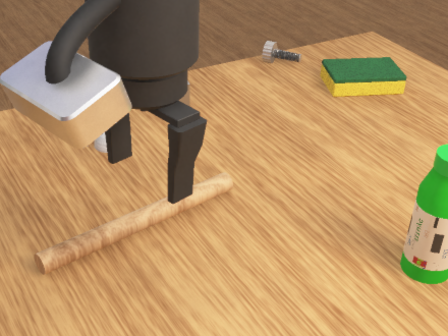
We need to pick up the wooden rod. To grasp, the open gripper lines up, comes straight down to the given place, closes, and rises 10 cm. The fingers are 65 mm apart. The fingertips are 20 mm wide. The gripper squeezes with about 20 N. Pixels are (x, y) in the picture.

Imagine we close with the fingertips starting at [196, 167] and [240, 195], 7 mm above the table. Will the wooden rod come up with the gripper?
Yes
